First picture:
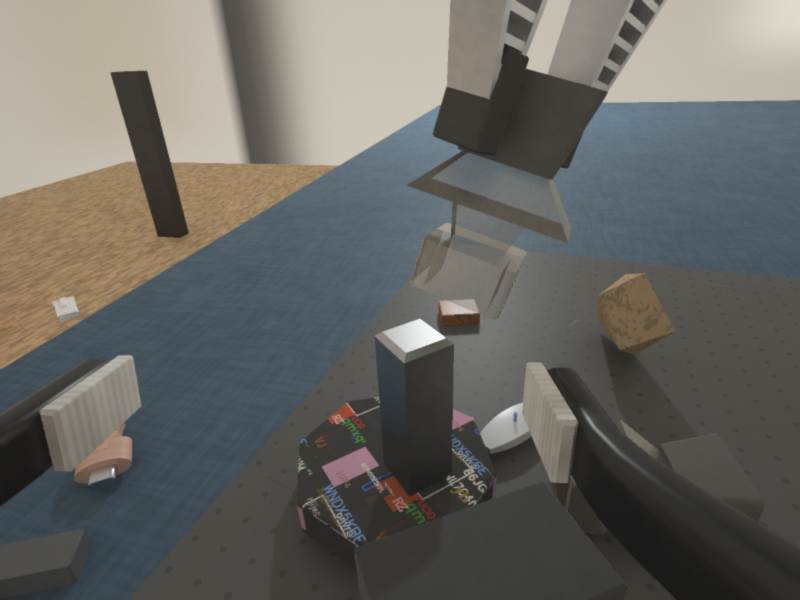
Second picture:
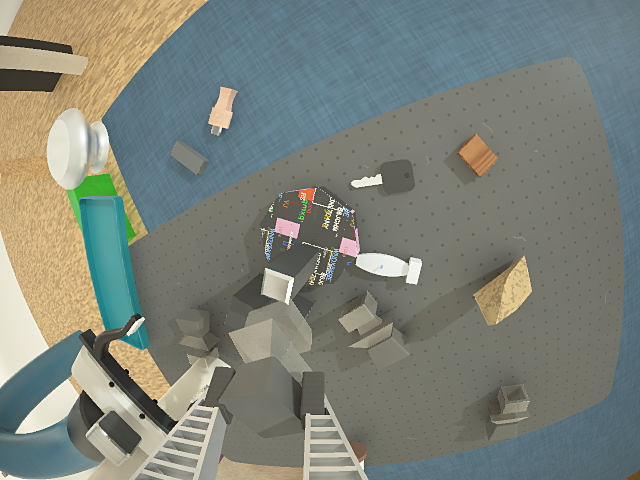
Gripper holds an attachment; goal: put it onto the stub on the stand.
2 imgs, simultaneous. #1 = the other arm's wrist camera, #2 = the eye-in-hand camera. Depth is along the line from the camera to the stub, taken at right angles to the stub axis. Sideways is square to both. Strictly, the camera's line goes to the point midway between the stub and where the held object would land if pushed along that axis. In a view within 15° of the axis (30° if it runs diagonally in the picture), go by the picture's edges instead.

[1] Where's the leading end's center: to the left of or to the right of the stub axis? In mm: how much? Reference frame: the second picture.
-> right, 15.1 mm
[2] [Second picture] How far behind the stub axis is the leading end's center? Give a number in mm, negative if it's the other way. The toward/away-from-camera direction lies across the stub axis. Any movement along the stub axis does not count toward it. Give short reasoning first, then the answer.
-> The second picture: leading end at (280, 322), stub at (275, 287)
The first picture: leading end at (462, 289), stub at (413, 334)
Let g be the gap along the axis, d the offset away from the second picture's camera, and s the offset to the right in the second picture
s ≈ 15.1 mm
In the second picture it looks 12.1 mm out along the axis: 0.56 g + 0.83 d - 0.06 s = 12.1
In the first picture it looks 13.6 mm out along the axis: 0.85 g - 0.53 d + 0.07 s = 13.6
Solving: g = 17.3 mm, d = 4.0 mm
So: +4.0
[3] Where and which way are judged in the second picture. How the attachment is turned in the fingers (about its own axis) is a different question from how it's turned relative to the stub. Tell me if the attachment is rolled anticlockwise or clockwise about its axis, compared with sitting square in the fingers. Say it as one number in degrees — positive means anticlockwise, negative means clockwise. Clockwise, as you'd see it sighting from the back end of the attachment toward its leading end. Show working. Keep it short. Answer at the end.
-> Across its leading end, its midline runs from (260, 329) to (301, 314)
Square in the fingers, that would run from (256, 321) to (304, 322)
So it's rolled about 25° anticlockwise
So: +25
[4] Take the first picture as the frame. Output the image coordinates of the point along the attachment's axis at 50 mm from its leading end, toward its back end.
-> (522, 123)
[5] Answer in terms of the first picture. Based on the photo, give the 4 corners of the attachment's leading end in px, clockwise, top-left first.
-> (407, 285), (434, 262), (510, 292), (496, 321)
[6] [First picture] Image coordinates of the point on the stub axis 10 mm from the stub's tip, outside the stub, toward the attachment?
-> (412, 308)
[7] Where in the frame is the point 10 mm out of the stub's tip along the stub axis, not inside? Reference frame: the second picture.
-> (268, 294)
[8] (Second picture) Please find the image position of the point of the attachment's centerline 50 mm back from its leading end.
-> (268, 395)
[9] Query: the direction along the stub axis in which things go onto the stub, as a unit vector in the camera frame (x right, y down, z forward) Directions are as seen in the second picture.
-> [0.25, -0.25, 0.93]
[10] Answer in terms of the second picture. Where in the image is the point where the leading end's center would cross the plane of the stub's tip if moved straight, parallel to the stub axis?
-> (290, 308)
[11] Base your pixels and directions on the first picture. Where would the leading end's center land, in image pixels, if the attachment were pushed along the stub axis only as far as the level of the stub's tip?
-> (461, 336)
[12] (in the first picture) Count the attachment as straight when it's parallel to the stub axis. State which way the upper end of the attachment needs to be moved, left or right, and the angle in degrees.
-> Left, 17 degrees
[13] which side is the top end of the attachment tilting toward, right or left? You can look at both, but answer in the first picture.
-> right
